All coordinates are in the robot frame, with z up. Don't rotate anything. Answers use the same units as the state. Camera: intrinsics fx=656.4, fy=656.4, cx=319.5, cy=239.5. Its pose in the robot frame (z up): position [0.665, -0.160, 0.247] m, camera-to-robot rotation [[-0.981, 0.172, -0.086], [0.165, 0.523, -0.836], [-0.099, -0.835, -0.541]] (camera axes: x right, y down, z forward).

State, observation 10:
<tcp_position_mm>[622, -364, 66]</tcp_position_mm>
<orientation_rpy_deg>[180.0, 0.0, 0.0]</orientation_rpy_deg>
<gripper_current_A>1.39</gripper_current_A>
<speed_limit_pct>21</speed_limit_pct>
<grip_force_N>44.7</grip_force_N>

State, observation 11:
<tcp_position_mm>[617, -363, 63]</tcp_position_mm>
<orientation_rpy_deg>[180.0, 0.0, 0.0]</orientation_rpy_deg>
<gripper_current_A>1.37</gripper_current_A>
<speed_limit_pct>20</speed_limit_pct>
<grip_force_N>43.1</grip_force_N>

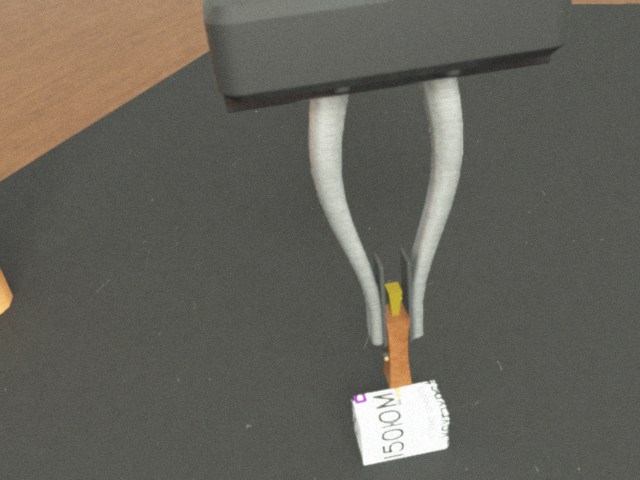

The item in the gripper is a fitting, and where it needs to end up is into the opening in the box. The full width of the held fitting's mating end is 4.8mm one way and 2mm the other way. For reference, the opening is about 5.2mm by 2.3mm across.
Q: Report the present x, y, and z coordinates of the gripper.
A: [617, -363, 63]
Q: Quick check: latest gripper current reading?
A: 1.37 A
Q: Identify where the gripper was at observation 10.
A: [622, -364, 66]
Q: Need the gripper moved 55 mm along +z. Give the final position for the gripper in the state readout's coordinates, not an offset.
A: [617, -363, 118]
